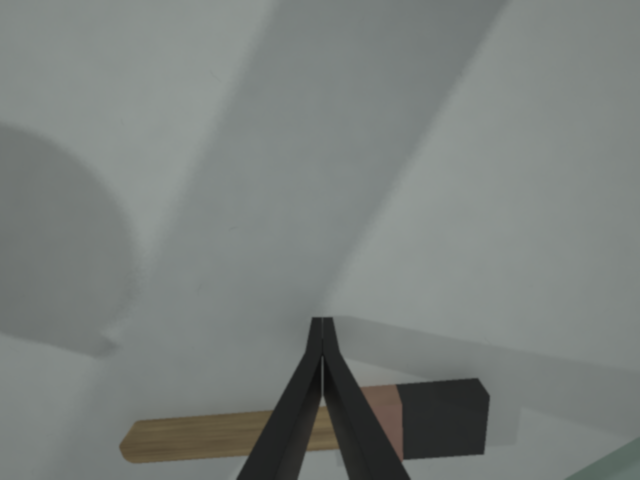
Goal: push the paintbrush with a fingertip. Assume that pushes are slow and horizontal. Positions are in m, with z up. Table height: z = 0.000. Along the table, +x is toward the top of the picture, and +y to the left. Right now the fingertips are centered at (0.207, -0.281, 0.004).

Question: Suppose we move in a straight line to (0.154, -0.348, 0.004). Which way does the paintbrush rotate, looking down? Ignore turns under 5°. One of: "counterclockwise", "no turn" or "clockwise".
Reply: clockwise

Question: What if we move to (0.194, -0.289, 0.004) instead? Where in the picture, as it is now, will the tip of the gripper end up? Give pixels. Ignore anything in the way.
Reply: (337, 357)

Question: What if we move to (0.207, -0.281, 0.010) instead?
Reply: (322, 345)
